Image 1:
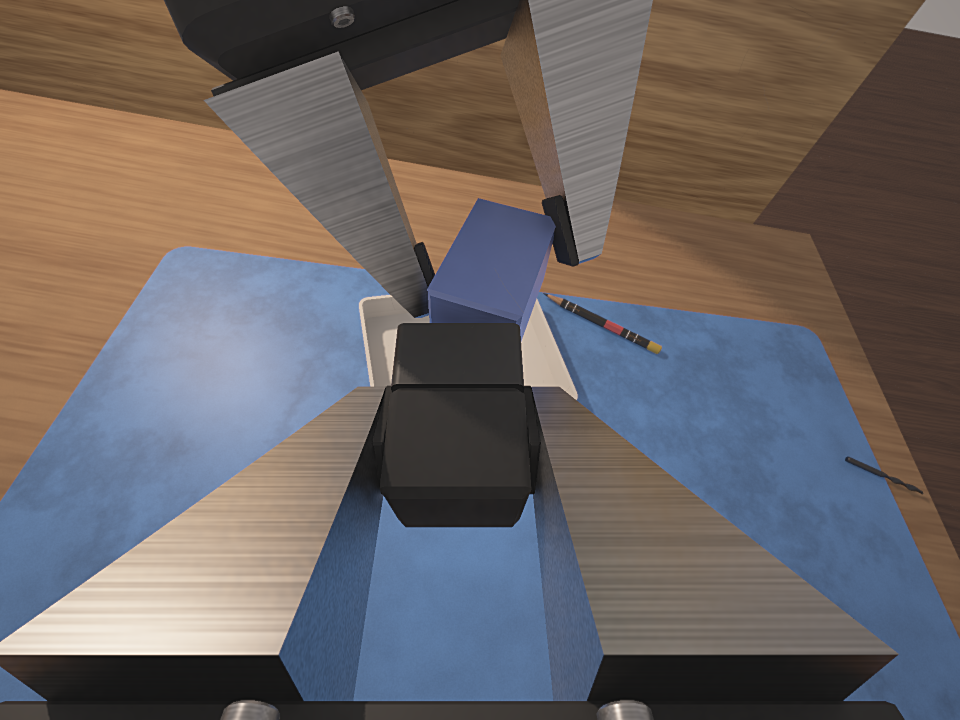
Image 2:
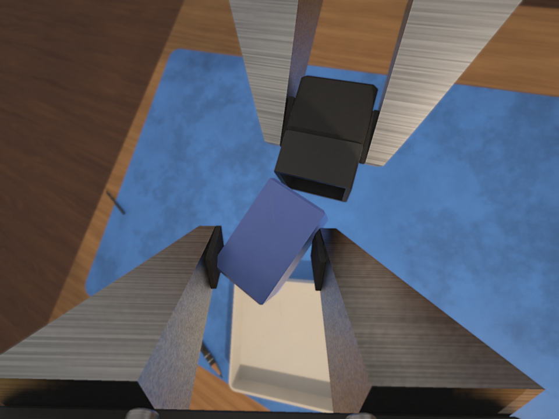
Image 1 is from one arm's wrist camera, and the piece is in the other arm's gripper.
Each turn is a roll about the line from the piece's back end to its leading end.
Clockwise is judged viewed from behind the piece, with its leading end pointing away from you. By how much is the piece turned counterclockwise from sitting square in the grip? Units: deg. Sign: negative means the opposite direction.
17
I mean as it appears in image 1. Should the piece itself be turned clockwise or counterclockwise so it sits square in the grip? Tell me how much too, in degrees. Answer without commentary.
17° counterclockwise
